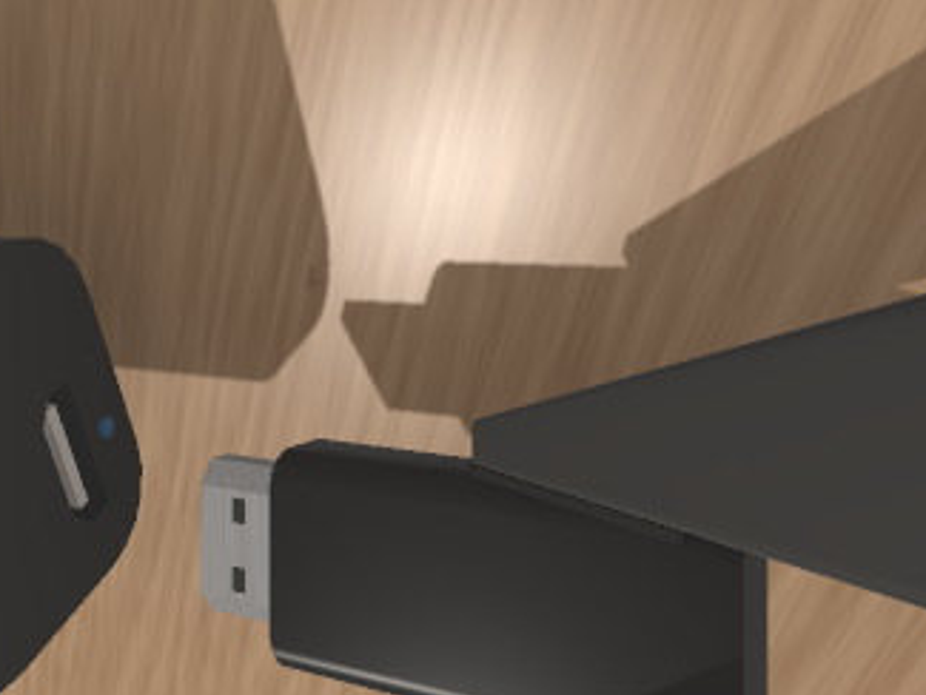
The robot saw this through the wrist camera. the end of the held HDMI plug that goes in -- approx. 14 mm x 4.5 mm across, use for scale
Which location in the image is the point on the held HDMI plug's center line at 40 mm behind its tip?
(666, 619)
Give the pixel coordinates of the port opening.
(74, 458)
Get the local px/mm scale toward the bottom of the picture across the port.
10.7
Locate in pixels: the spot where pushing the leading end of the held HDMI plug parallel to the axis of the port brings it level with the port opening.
(108, 512)
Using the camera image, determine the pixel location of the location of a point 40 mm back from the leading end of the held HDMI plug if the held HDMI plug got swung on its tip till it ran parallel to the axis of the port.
(666, 619)
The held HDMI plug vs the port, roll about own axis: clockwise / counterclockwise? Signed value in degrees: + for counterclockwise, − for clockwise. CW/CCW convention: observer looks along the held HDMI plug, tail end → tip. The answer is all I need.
-26
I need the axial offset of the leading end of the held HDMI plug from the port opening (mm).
12 mm
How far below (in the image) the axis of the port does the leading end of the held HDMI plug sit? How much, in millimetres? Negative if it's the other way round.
4
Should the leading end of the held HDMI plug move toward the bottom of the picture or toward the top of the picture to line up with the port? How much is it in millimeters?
Up, 4 mm
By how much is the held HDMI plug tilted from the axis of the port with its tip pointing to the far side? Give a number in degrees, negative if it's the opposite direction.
0
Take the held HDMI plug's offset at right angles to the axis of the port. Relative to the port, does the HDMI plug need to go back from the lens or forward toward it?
Forward toward the lens, 7 mm.
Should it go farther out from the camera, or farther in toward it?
Farther in toward the camera, 7 mm.
